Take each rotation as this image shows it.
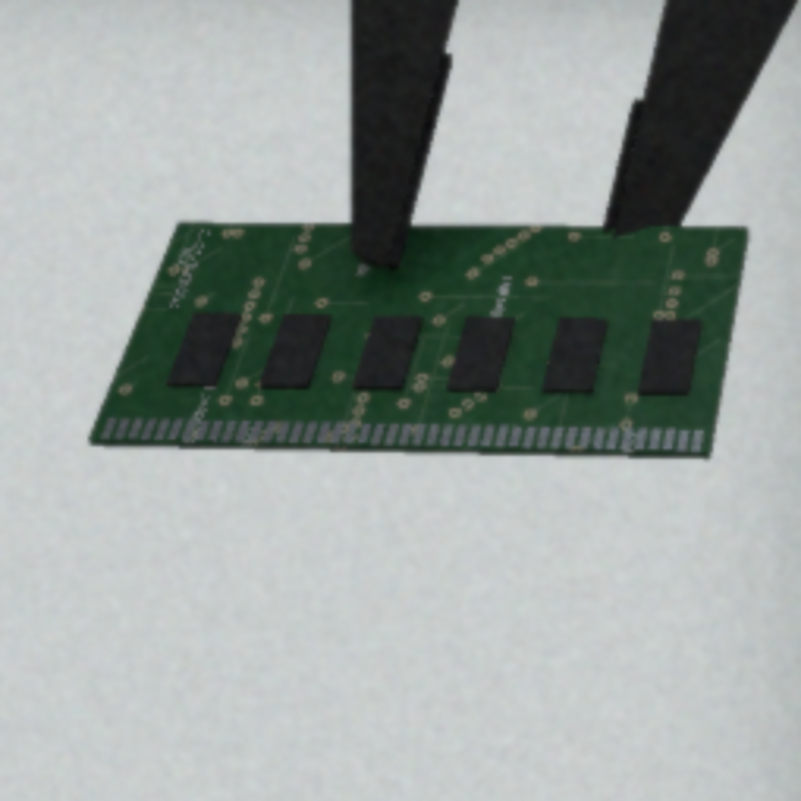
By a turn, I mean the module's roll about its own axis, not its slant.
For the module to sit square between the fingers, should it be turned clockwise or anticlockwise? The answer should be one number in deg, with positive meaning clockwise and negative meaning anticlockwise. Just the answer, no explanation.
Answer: +20
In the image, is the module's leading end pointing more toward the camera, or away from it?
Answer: toward
